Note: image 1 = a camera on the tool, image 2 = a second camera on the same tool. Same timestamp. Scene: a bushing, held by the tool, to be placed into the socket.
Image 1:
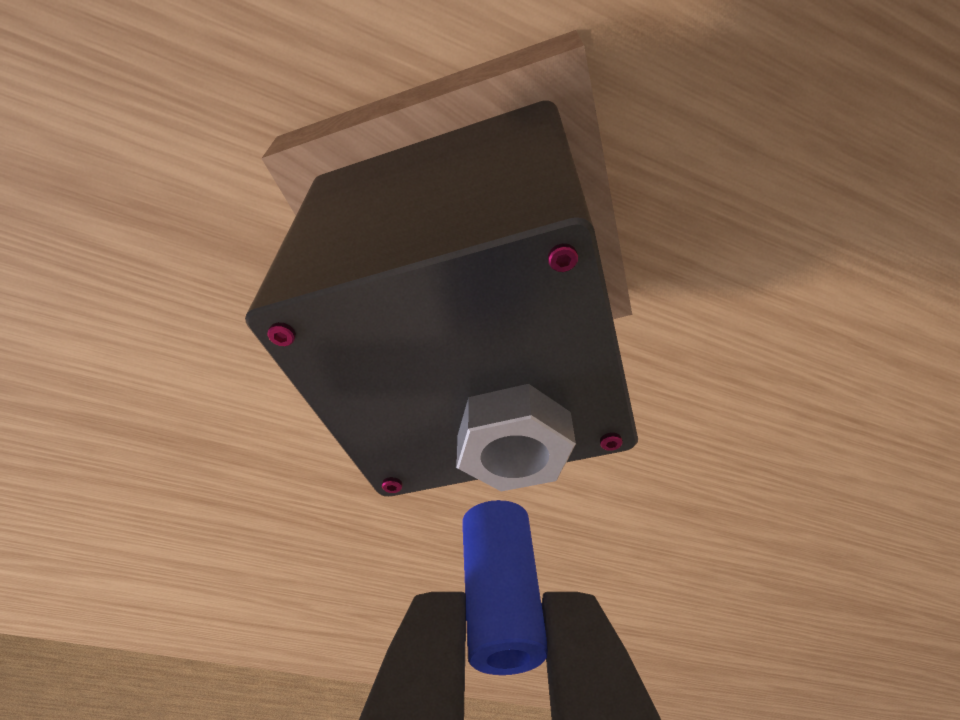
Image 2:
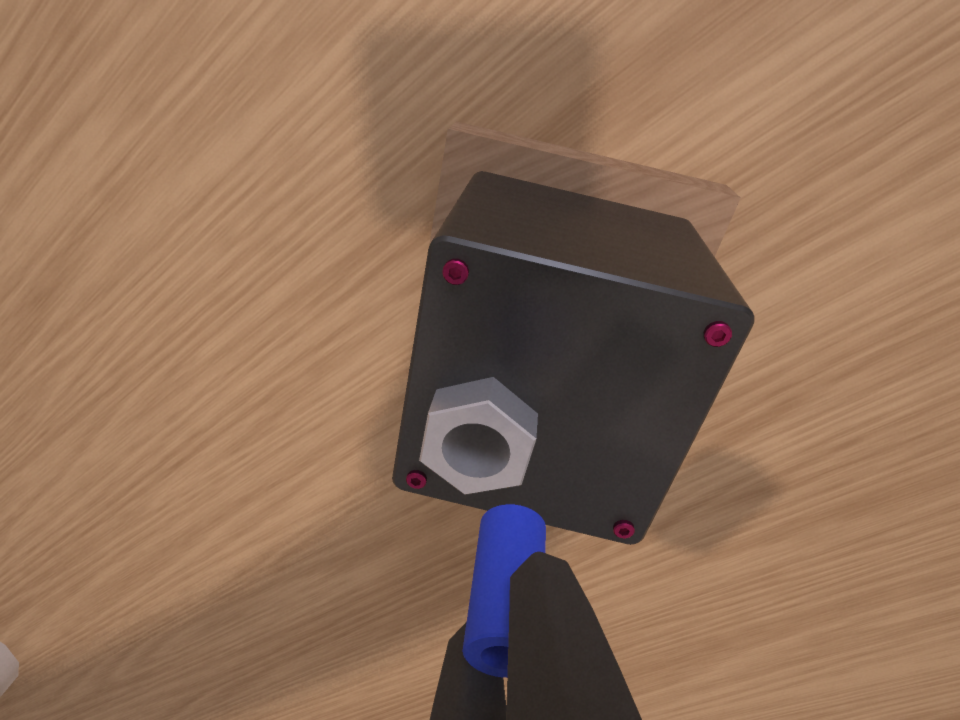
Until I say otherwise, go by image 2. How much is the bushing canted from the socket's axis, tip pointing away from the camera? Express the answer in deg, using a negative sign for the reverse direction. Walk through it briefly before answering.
If it were straight, the bushing would be seen about 47° from end-on
It's seen about 51° from end-on
Its tail end leans 51 - 47 = 4° away from the camera, so its tip points towards the camera
=> -4
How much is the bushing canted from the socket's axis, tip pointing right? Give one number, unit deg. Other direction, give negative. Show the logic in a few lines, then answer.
Tip at (512,527)
20 mm back along its center line: (503,651)
If it were straight, that would be at (501,644)
The difference has a component of 3.1 px right
At about 7.79 px/mm, that's 3.1 / 7.79 = 0.4 mm
Its tail end leans asin(0.4 / 20) = 1° that way, so its tip points left
=> -1
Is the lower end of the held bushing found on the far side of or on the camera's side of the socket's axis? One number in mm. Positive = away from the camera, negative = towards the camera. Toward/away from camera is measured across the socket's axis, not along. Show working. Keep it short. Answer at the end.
Image 2: tip at (512,527), socket at (475,451)
Image 1: tip at (495,520), socket at (514,457)
Let g be the gap along the axis, d the offset away from image 2's camera, and s the offset to the right in image 2
s ≈ 8.3 mm
In image 2 it looks 10.4 mm out along the axis: 0.64 g + 0.76 d - 0.05 s = 10.4
In image 1 it looks 9.6 mm out along the axis: 0.79 g - 0.2 d - 0.58 s = 9.6
Solving: g = 18.0 mm, d = -0.9 mm
=> -0.9
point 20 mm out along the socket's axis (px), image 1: (520,555)
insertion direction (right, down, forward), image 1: [0.00, -0.67, 0.74]
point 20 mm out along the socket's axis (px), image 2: (459,532)
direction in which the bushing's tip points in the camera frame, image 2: [0.11, -0.56, 0.82]
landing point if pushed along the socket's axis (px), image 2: (520,454)
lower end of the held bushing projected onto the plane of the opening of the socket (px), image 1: (493,432)
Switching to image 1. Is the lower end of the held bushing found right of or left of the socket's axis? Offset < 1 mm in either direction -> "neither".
left
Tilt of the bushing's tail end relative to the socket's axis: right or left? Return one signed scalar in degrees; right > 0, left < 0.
3
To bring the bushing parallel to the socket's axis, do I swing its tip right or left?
right
